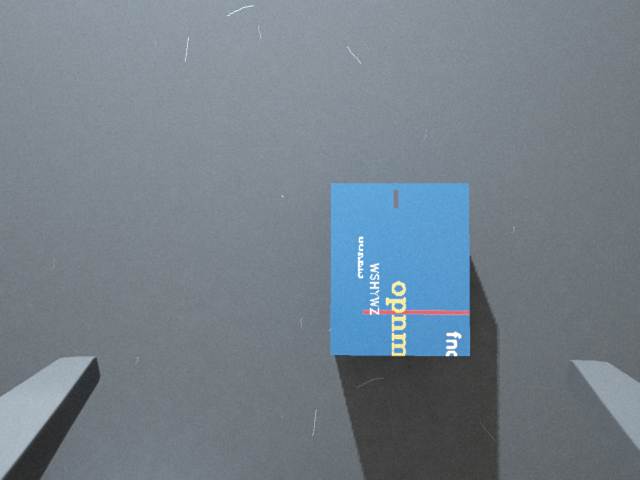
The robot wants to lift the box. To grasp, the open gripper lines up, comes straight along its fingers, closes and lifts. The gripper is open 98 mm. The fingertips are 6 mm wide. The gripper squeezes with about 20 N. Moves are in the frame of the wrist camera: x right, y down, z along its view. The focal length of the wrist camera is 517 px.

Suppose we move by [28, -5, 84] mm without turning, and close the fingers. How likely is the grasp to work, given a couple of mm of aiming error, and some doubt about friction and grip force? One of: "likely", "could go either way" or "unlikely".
unlikely

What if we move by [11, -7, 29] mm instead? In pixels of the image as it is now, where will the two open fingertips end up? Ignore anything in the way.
[185, 312] and [555, 314]

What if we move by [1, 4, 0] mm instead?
[102, 386] and [571, 390]
